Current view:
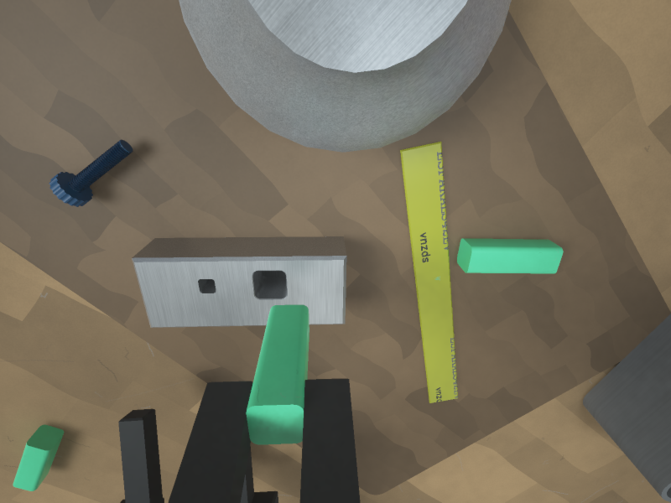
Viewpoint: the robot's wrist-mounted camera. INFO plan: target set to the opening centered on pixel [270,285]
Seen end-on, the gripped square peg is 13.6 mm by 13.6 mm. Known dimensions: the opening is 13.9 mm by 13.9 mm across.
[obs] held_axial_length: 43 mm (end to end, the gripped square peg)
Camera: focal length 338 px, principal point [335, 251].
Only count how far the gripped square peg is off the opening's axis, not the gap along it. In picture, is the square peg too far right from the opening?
Yes
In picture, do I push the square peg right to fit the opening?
No
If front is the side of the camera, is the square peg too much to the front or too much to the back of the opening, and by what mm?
Too much to the front, 2.9 mm.
